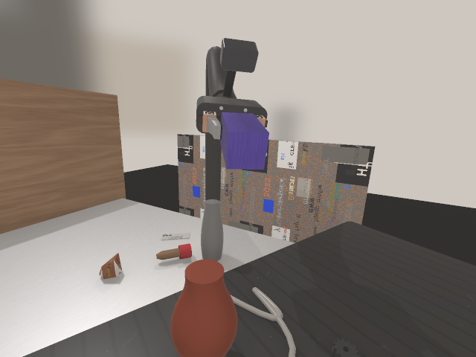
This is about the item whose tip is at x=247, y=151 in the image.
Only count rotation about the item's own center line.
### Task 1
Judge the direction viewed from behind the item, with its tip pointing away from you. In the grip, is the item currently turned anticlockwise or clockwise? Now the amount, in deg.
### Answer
2° clockwise

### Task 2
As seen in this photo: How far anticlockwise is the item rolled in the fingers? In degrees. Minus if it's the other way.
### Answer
2

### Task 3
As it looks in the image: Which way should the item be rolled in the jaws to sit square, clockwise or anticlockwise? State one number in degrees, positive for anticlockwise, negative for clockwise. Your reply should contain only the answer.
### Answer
-2
